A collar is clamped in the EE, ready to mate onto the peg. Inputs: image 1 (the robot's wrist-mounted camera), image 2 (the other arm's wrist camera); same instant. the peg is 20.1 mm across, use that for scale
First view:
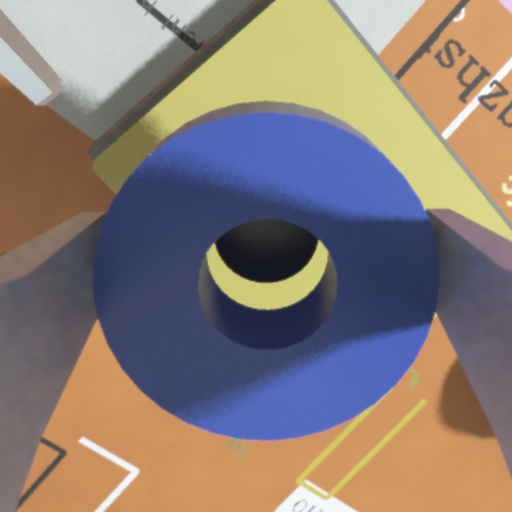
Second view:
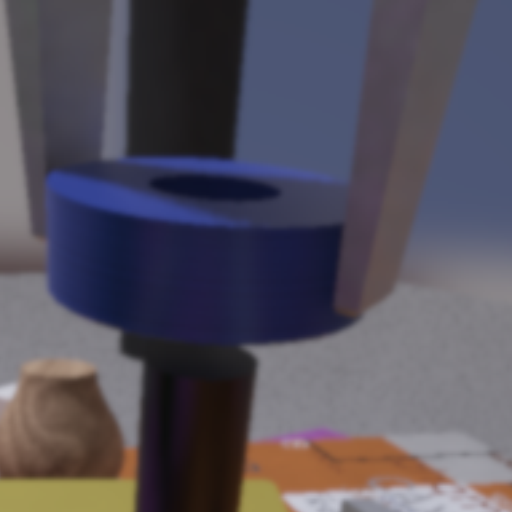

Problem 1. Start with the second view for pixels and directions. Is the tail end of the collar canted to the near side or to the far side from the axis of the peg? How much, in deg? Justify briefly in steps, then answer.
Leading end at [205, 291]
10 mm back along its center line: [211, 230]
If it were straight, that would be at [211, 230]
The difference has a component of 0.0 px to the far side
At about 1.45 px/mm, that's 0.0 / 1.45 = 0.0 mm
Its tail end leans asin(0.0 / 10) = 0° that way
Final answer: 0°
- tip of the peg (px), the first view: [266, 233]
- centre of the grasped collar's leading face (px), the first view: [267, 252]
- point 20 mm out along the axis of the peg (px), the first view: [266, 267]
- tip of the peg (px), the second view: [200, 357]
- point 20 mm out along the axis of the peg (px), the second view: [211, 241]
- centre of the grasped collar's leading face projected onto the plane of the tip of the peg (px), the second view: [199, 357]
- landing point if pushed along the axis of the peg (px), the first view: [267, 234]
